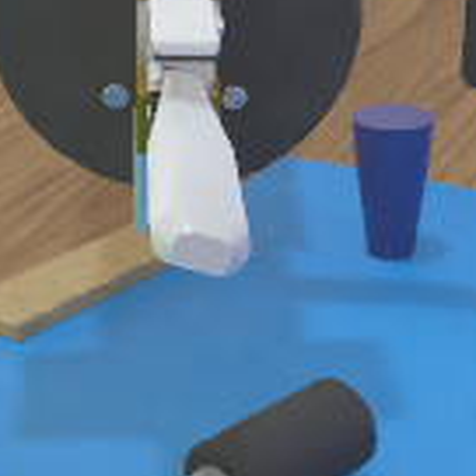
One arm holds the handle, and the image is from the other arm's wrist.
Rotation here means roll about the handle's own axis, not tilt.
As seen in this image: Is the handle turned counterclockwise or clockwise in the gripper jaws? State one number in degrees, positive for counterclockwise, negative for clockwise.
-16

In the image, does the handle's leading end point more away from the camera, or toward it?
toward

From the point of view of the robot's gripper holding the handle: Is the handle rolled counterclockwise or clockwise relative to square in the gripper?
counterclockwise
